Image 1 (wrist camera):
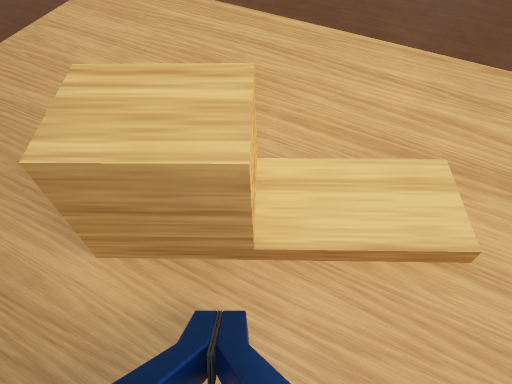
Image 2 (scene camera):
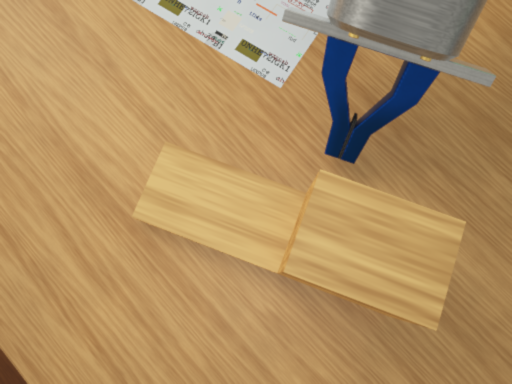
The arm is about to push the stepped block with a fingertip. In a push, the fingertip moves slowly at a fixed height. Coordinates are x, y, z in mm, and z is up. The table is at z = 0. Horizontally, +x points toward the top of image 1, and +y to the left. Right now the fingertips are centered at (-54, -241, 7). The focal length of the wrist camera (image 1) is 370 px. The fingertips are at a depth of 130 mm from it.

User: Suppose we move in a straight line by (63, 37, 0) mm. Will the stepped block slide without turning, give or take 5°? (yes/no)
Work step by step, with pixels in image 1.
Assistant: The push goes from (220, 325) to (146, 184).
In image 1, it goes mostly up.
The center of mass is at (203, 175). Projected to the push's height, it's at (209, 202).
The push's line passes left of the center of mass.
Pushing up, left of the center of mass, turns it clockwise.
Answer: no

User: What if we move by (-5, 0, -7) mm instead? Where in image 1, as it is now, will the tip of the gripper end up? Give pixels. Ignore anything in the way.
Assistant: (221, 345)
